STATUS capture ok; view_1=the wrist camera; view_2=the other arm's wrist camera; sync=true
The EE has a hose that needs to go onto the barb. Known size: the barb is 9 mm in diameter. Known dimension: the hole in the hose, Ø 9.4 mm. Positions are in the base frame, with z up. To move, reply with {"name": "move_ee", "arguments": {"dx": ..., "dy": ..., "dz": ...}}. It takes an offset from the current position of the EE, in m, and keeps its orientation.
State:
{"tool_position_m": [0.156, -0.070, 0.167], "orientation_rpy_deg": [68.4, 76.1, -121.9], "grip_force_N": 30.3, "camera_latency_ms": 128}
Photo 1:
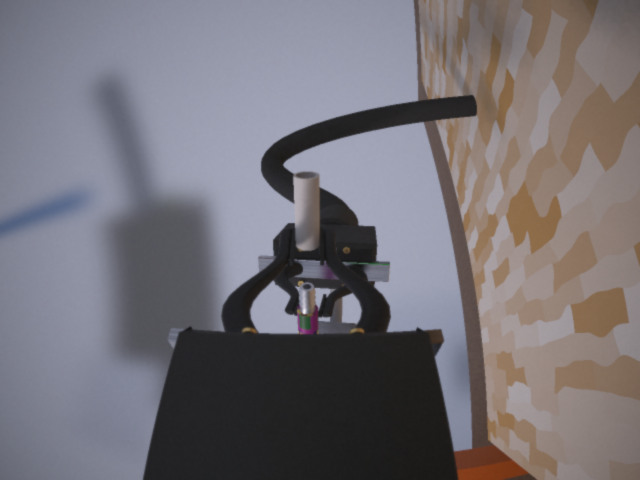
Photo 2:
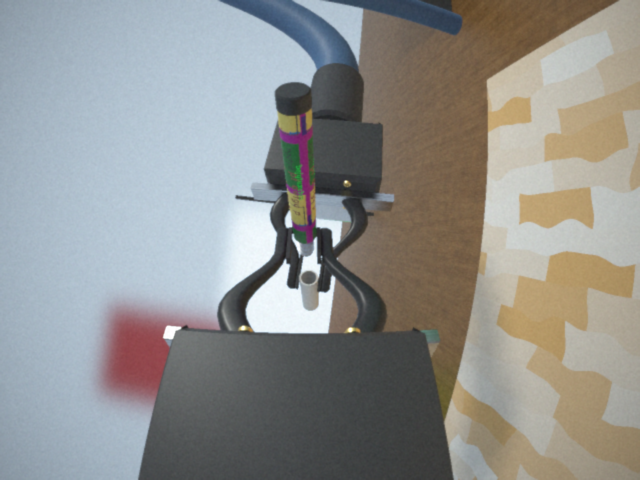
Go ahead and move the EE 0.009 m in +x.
{"name": "move_ee", "arguments": {"dx": 0.009, "dy": 0.000, "dz": 0.000}}
